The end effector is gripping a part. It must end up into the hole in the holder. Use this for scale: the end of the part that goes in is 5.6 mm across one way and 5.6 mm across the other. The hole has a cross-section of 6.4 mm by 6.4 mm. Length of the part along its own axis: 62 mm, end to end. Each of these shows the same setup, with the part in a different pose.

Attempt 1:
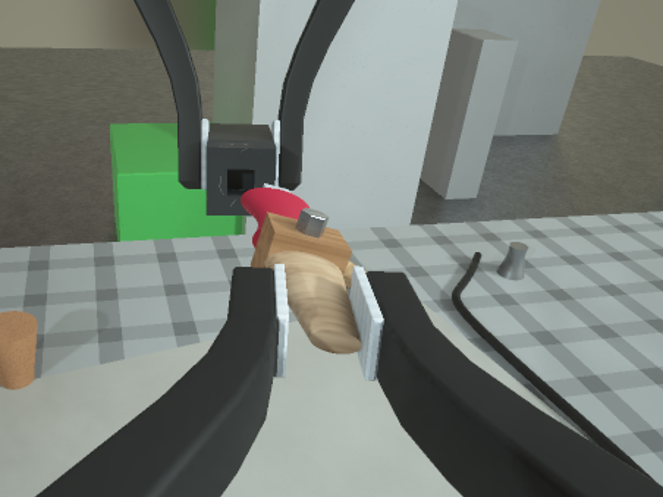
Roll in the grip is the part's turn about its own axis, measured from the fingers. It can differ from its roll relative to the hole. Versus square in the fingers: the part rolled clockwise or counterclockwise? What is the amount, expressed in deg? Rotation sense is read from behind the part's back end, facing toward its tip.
Clockwise, 15.0°

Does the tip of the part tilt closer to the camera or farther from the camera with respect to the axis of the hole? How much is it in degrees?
Closer, 1.6°
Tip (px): x=272, y=198

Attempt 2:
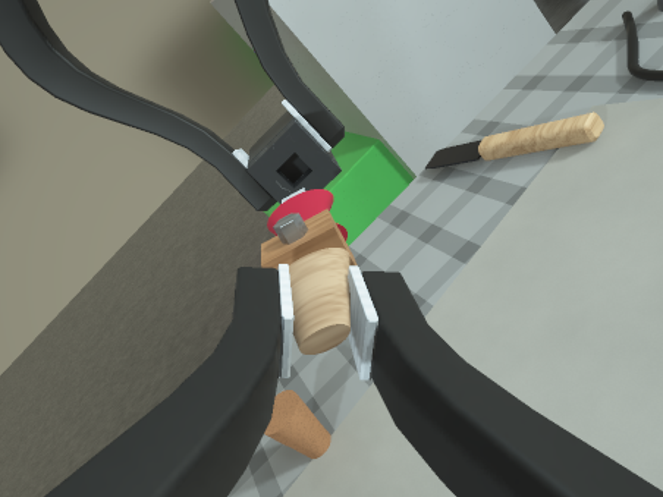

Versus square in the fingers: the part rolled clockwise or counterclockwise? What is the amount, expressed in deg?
Counterclockwise, 31.6°

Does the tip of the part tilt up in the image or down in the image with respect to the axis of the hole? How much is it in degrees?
Up, 1.5°
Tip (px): x=298, y=204

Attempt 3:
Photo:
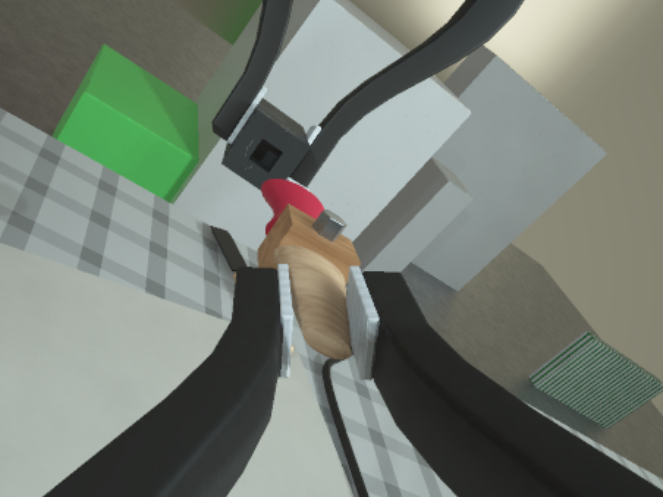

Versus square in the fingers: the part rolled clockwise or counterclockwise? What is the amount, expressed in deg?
Clockwise, 29.7°

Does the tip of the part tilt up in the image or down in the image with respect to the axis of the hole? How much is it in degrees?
Up, 3.0°
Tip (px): x=291, y=193

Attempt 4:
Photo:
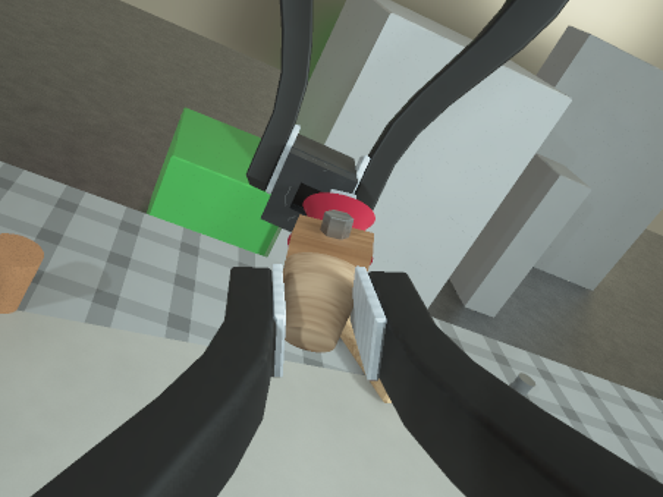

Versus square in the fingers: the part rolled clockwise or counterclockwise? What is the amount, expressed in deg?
Clockwise, 9.4°

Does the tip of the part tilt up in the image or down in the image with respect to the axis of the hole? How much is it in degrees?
Up, 3.1°
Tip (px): x=340, y=203

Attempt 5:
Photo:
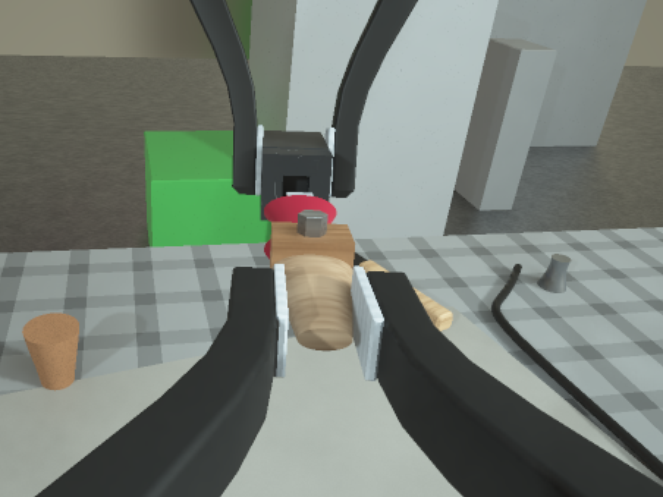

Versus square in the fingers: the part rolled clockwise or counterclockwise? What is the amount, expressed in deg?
0.0°

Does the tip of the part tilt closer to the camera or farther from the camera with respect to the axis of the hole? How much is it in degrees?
0.0°
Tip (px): x=298, y=204

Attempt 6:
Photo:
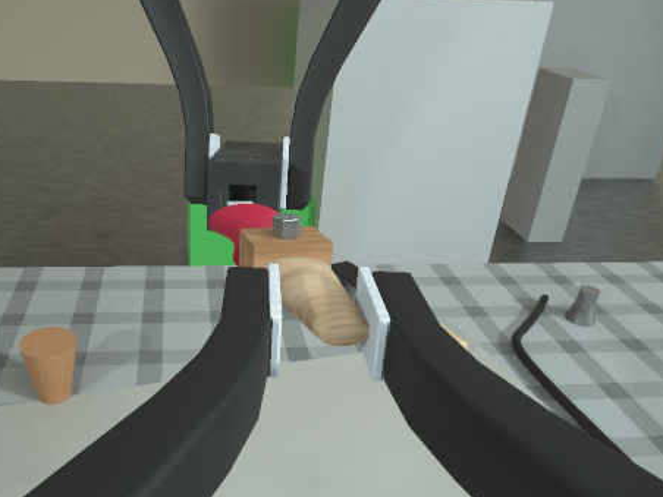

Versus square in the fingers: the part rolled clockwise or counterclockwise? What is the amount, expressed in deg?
Clockwise, 0.1°

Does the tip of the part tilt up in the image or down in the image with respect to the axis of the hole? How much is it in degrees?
Up, 0.2°
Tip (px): x=238, y=213

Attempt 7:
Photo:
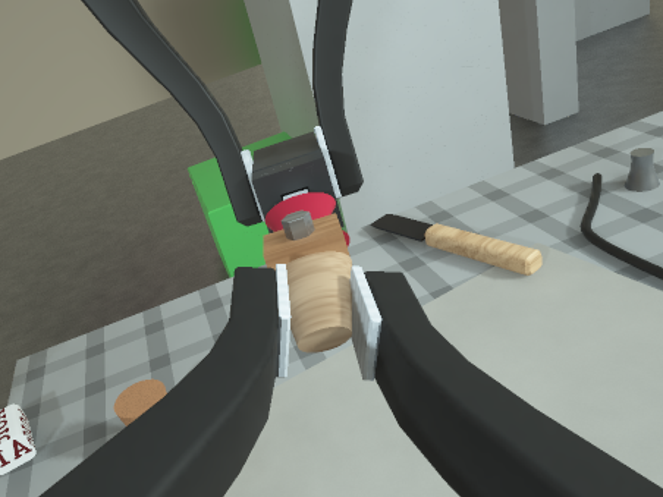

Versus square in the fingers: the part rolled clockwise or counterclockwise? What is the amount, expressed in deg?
Counterclockwise, 20.2°

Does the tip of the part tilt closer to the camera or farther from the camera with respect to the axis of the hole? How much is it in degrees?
Closer, 0.1°
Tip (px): x=298, y=204

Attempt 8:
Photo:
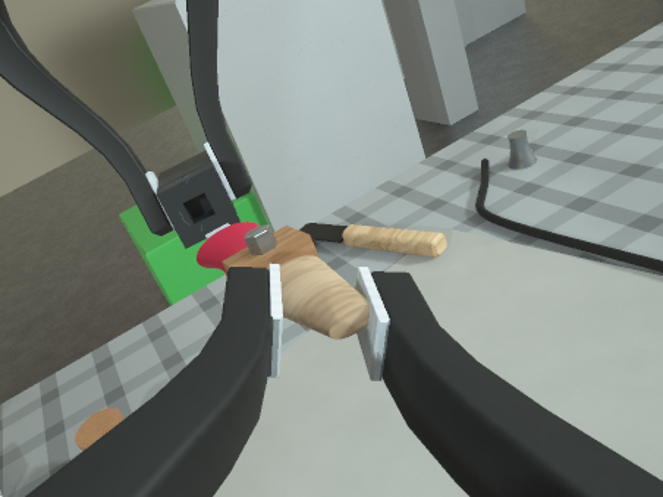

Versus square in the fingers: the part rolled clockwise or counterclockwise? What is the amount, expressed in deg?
Counterclockwise, 27.4°

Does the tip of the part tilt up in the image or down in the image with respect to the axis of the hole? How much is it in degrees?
Down, 5.4°
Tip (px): x=221, y=240
